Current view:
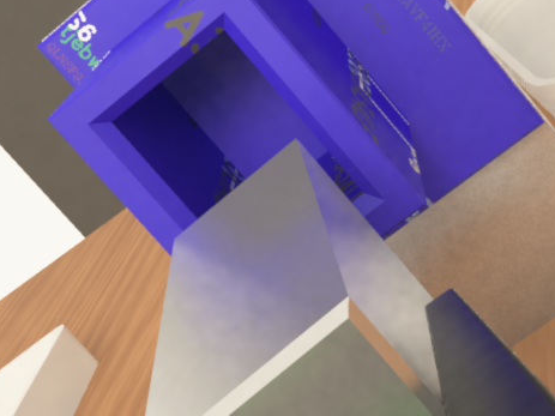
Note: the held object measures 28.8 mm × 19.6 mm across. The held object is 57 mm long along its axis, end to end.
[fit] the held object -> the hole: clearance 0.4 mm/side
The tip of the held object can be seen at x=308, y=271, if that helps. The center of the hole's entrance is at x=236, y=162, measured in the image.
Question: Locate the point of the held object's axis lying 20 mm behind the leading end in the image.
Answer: x=323, y=332
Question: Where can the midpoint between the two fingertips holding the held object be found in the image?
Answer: x=337, y=389
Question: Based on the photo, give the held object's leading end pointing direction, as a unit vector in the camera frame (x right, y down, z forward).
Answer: [-0.04, -0.12, 0.99]
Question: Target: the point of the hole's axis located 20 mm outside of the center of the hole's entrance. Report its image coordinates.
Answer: x=220, y=219
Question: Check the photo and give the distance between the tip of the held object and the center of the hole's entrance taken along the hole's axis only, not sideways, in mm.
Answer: 12.0 mm
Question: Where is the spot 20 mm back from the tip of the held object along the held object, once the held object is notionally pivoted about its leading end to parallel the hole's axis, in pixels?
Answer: x=304, y=352
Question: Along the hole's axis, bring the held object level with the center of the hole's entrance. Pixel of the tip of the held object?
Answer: x=310, y=233
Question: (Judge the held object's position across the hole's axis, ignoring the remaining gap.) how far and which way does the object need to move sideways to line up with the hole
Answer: 11.5 mm left
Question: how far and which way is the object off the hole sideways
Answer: 11.5 mm right
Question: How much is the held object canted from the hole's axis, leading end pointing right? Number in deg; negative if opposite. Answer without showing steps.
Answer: -5
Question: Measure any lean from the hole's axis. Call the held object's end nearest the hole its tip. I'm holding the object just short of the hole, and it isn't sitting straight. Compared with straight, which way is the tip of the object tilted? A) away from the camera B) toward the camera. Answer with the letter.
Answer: A
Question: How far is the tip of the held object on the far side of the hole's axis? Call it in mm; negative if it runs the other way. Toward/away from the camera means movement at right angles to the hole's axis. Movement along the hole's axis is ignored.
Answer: 8.5
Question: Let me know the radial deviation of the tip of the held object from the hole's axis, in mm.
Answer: 14.3 mm
